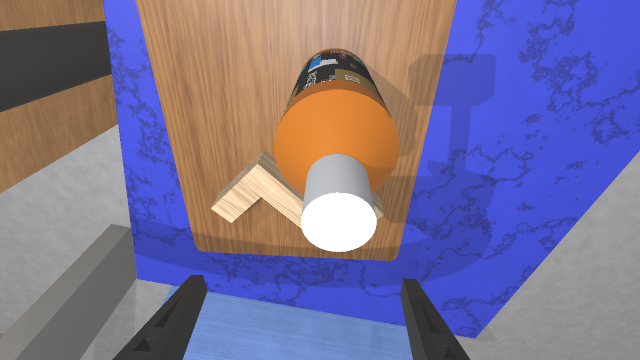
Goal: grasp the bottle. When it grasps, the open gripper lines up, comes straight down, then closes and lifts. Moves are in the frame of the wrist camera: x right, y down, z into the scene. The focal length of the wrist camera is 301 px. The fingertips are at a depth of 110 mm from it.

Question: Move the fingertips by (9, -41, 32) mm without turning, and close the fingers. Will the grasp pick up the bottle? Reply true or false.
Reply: true

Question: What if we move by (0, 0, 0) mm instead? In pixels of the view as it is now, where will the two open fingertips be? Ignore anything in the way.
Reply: (204, 283) and (400, 286)

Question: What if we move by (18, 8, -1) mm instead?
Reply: (254, 306) and (453, 310)

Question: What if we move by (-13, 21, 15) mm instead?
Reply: (188, 320) and (359, 323)

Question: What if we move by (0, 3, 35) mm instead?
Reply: (232, 265) and (381, 267)

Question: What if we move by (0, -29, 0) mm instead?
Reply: (205, 203) and (401, 205)

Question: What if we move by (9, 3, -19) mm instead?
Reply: (212, 312) and (449, 317)

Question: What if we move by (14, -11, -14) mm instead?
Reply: (232, 262) and (457, 265)
